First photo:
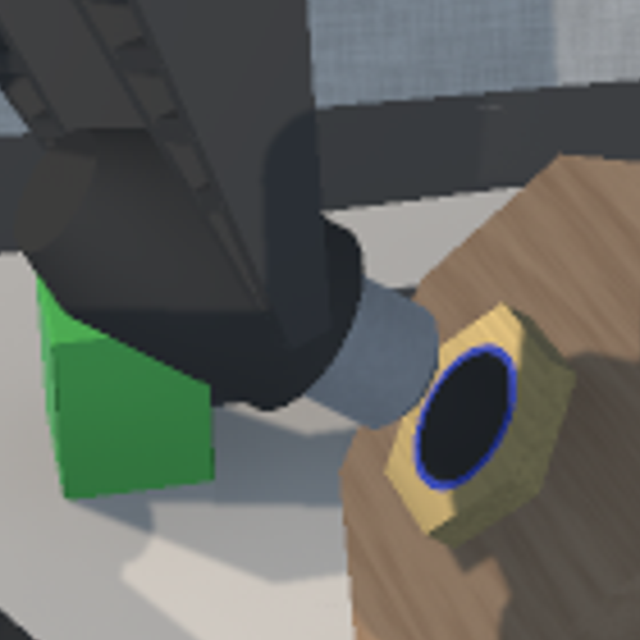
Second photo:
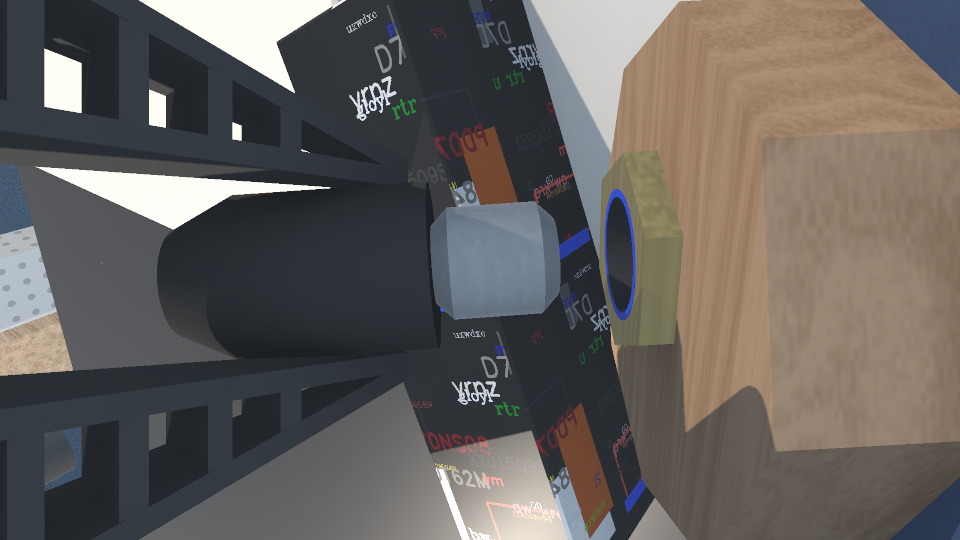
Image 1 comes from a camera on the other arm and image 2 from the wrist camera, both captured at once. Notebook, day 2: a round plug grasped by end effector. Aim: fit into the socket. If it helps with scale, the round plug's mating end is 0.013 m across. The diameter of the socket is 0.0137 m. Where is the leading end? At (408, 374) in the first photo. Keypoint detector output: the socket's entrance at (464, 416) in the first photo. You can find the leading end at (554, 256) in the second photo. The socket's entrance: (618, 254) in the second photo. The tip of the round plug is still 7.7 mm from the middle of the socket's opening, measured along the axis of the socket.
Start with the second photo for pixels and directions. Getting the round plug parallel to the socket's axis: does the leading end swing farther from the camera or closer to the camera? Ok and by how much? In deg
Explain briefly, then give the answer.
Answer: Leading end at (554, 256)
30 mm back along its center line: (295, 274)
If it were straight, that would be at (295, 269)
The difference has a component of 0.1 px closer to the camera
At about 2.4 px/mm, that's 0.1 / 2.4 = 0.0 mm
Its rear end leans asin(0.0 / 30) = 0° that way
Answer: 0°
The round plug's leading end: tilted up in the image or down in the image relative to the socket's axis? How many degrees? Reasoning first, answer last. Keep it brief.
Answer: Leading end at (554, 256)
30 mm back along its center line: (295, 274)
If it were straight, that would be at (295, 269)
The difference has a component of 4.7 px down in the image
At about 8.67 px/mm, that's 4.7 / 8.67 = 0.5 mm
Its rear end leans asin(0.5 / 30) = 1° that way, so its leading end points up in the image
Answer: Up, 1°
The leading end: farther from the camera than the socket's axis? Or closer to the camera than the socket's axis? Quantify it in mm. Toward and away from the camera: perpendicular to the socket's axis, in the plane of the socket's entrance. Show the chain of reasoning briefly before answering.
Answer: The second photo: leading end at (554, 256), socket at (618, 254)
The first photo: leading end at (408, 374), socket at (464, 416)
Let g be the gap along the axis, d the offset away from the second photo's camera, and s the offset downward in the second photo
s ≈ -0.2 mm
In the second photo it looks 7.3 mm out along the axis: 0.97 g + 0.22 d = 7.3
In the first photo it looks -1.2 mm across the axis (down is positive): 0.99 d - 0.13 s = -1.2
Solving: g = 7.8 mm, d = -1.2 mm
Answer: Closer, 1.2 mm
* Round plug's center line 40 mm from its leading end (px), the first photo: (80, 203)
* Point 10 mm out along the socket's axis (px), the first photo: (387, 377)
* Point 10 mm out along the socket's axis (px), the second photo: (534, 259)
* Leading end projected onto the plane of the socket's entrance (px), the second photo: (620, 252)
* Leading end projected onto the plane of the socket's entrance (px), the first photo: (468, 405)
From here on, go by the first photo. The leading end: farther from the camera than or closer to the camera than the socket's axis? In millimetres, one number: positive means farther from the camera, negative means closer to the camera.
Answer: 0.4
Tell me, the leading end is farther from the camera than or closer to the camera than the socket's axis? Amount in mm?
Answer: Farther, 0.4 mm
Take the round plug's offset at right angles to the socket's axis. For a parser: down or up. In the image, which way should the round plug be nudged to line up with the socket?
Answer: down
